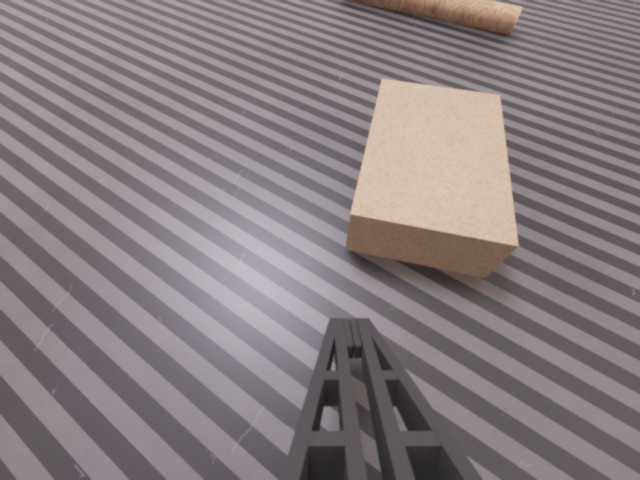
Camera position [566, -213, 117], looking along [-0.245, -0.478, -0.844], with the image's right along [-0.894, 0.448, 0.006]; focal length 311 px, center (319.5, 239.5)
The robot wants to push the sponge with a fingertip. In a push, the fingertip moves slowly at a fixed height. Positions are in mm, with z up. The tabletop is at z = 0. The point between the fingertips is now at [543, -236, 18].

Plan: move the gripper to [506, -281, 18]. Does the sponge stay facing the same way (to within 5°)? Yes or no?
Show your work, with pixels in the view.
The push goes from [349, 324] to [373, 189].
In the view, it goes mostly up.
The center of mass is at [427, 167]. Projected to the push's height, it's at [431, 158].
The push's line passes left of the center of mass.
Pushing up, left of the center of mass, turns it clockwise.
Answer: No
